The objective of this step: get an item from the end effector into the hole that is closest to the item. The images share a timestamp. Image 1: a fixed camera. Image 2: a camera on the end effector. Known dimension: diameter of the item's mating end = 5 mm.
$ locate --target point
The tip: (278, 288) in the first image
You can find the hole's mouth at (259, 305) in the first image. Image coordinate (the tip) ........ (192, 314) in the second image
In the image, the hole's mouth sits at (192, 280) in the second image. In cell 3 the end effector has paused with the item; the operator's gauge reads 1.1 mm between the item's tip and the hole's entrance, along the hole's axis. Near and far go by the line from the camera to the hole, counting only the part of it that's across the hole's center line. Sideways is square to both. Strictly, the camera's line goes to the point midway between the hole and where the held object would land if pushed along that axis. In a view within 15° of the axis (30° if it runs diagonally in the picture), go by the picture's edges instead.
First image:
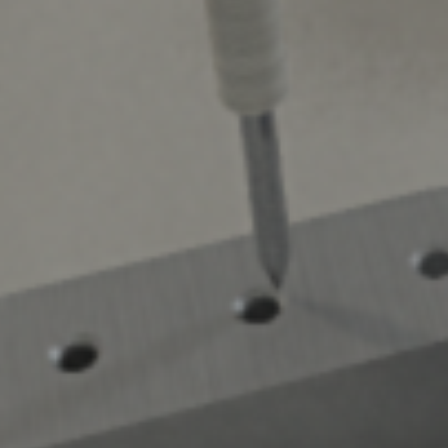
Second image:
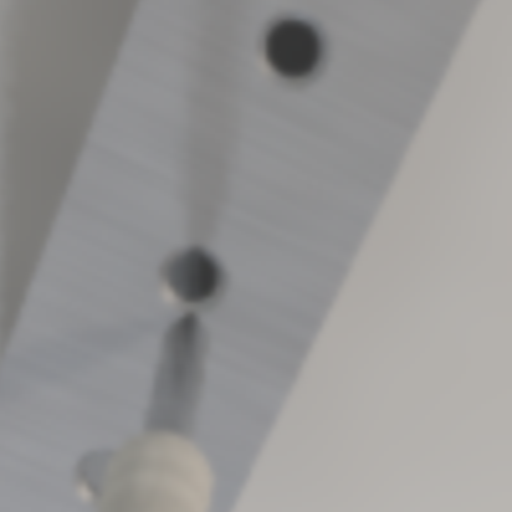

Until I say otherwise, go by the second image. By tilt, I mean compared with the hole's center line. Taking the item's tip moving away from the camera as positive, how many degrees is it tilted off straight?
-3.3°
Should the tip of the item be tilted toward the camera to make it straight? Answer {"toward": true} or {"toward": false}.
{"toward": false}
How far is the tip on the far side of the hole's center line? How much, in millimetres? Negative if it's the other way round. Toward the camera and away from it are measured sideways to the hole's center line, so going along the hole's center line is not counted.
+3
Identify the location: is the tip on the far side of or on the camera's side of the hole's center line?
far side
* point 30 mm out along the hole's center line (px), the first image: (226, 155)
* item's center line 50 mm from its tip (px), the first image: (245, 25)
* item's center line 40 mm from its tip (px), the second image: (157, 488)
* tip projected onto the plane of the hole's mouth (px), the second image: (192, 310)
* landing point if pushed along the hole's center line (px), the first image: (279, 293)
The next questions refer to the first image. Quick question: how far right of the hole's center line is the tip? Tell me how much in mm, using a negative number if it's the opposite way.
+3
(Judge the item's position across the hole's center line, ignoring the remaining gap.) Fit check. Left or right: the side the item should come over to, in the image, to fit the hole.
Left
